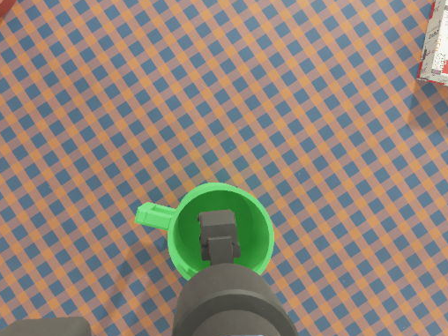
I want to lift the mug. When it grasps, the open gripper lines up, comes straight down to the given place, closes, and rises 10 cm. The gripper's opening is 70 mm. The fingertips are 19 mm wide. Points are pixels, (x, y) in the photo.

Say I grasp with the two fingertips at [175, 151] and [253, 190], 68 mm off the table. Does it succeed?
No.
